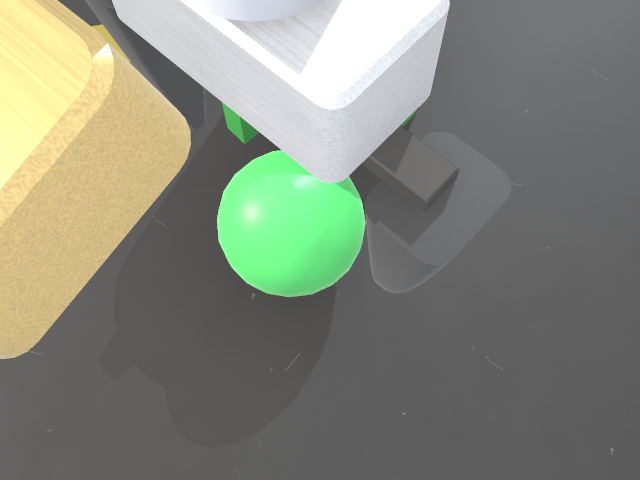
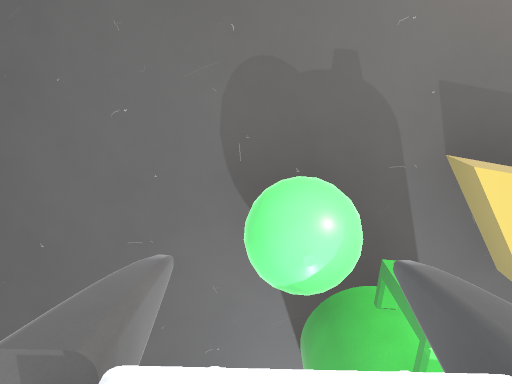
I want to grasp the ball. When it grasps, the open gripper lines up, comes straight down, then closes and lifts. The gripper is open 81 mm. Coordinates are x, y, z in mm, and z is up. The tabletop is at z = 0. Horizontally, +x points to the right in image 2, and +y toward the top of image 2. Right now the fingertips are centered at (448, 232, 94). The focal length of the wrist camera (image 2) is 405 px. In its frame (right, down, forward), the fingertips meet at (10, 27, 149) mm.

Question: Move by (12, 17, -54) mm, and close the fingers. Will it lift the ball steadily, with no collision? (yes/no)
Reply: no
